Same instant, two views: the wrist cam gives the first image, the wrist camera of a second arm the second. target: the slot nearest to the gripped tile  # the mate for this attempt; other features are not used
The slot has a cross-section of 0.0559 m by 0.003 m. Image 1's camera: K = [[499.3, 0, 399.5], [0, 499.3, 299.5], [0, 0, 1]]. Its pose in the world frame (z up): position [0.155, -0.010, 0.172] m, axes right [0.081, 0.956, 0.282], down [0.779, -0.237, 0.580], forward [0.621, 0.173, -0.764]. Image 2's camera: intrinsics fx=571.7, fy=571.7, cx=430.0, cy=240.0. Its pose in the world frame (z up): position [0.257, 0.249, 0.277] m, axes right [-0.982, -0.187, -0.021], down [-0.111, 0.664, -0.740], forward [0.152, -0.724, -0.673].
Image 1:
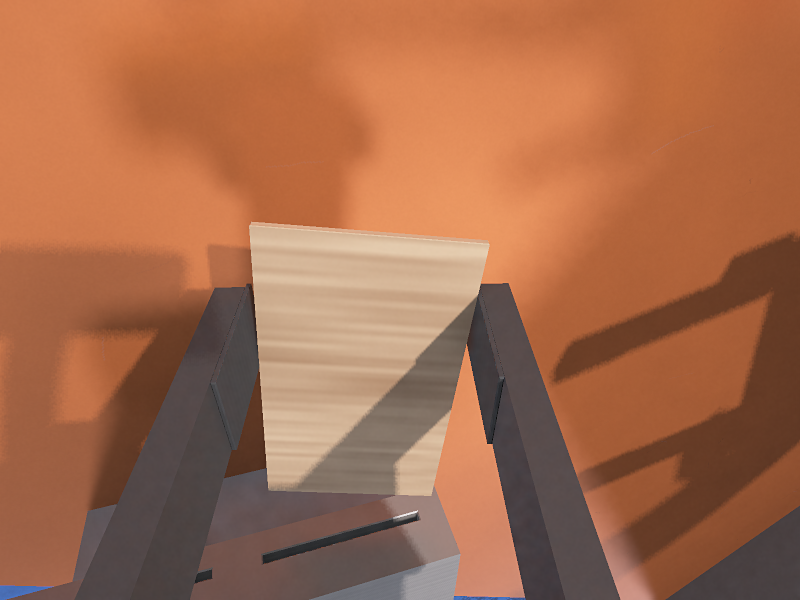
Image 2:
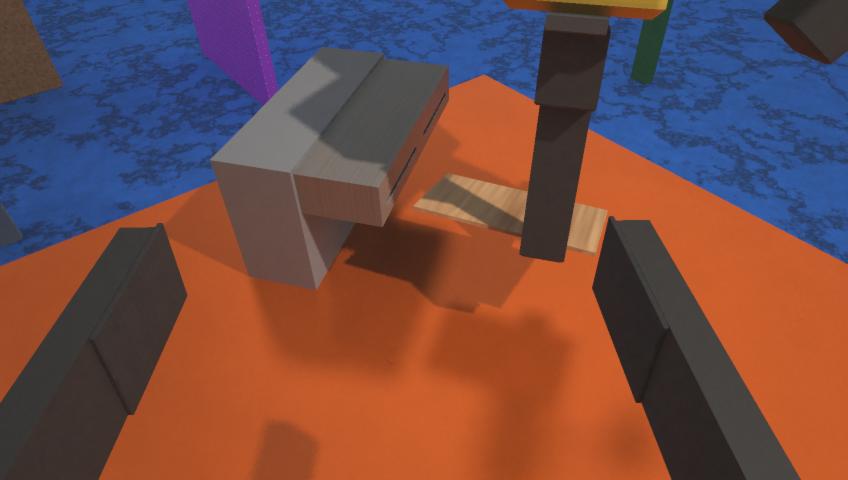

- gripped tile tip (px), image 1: (351, 490)
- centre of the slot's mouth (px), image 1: (343, 536)
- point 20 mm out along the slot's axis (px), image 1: (339, 505)
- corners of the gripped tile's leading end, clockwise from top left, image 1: (270, 485), (429, 490), (430, 496), (269, 491)
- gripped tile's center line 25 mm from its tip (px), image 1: (355, 442)
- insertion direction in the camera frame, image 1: [0.00, 0.80, 0.60]
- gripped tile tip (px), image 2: (430, 190)
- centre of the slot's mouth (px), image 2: (402, 173)
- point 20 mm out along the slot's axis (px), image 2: (435, 178)
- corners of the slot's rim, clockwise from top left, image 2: (416, 146), (416, 150), (387, 204), (386, 200)
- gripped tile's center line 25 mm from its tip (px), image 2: (471, 199)
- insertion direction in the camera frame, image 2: [-0.96, -0.17, 0.22]
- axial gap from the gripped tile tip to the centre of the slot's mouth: 18.7 mm
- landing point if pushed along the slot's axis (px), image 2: (400, 185)
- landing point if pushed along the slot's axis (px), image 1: (353, 520)
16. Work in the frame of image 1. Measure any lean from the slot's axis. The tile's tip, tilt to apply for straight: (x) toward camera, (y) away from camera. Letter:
y
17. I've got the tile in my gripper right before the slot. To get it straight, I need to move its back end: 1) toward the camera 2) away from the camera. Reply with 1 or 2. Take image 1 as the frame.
1
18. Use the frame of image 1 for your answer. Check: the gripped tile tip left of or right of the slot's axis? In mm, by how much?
4.4 mm right
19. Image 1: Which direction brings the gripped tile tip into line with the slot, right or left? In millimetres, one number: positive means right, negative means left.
-4.4
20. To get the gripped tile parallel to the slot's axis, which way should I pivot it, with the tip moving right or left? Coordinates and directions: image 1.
right
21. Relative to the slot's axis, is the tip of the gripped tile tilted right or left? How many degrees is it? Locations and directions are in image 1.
6 degrees left
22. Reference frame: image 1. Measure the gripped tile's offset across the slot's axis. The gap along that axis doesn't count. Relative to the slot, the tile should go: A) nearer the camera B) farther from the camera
A
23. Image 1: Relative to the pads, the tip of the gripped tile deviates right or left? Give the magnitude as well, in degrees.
6 degrees left
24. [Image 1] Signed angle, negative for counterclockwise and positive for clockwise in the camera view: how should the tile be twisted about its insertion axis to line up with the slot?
-15°
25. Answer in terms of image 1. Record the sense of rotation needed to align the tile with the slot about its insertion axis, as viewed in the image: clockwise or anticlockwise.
anticlockwise
